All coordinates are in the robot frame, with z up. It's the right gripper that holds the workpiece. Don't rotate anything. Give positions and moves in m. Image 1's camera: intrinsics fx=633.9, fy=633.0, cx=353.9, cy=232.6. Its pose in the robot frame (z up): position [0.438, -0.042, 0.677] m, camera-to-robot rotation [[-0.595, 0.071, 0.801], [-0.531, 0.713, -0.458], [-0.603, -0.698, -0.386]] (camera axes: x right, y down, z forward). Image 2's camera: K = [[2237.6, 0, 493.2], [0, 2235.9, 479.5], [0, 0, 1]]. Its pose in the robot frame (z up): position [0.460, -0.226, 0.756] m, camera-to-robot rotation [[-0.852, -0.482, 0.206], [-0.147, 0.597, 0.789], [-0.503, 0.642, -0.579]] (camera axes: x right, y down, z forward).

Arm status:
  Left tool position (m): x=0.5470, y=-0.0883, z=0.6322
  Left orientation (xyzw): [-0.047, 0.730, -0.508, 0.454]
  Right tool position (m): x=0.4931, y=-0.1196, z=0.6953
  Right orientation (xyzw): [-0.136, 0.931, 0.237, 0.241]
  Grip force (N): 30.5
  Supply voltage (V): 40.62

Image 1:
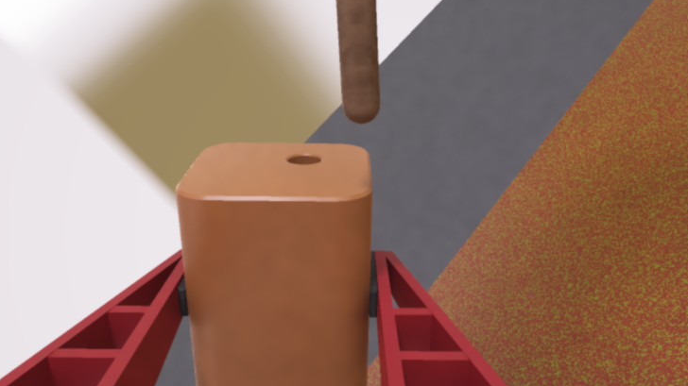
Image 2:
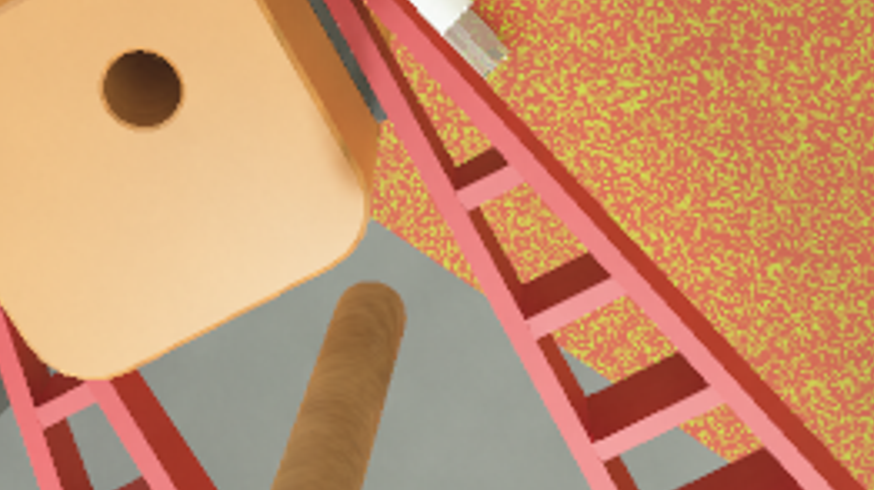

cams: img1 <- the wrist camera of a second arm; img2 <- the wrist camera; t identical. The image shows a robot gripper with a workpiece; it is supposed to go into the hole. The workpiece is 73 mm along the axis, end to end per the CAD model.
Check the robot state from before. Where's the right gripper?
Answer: x=0.4931, y=-0.1196, z=0.6953

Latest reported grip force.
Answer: 30.5 N

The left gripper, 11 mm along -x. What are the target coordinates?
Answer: x=0.5360, y=-0.0883, z=0.6322

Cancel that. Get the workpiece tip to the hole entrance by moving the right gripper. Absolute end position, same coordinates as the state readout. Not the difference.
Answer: x=0.5185, y=-0.1233, z=0.6906
